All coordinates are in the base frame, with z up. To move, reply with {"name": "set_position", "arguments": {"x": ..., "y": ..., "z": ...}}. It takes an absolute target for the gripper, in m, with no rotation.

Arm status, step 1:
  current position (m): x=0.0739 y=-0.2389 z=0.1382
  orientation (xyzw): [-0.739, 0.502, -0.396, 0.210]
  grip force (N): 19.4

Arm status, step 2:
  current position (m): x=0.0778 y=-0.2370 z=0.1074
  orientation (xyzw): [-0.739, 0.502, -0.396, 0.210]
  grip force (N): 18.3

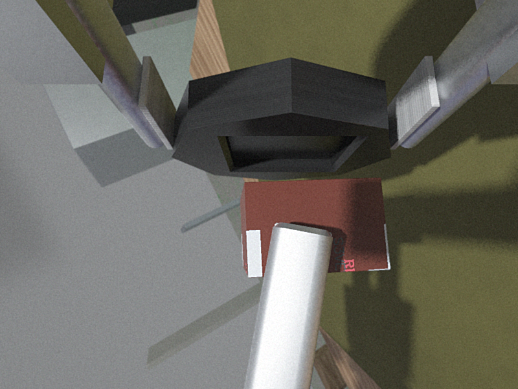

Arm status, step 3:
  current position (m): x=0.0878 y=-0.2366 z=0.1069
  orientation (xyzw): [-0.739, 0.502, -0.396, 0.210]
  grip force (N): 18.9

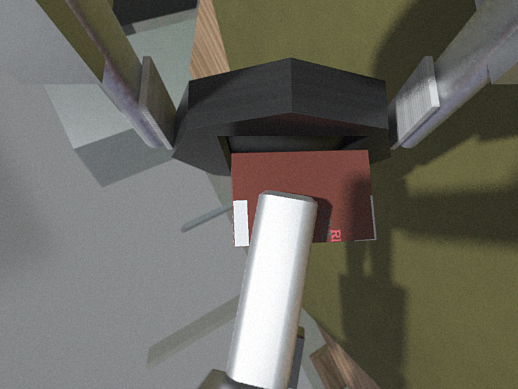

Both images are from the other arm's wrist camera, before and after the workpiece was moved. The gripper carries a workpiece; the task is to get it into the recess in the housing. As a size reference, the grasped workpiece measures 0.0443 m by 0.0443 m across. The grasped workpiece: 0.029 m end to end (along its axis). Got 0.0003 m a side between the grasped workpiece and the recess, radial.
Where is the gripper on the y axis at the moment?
-0.2366 m
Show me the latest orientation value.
[-0.739, 0.502, -0.396, 0.210]
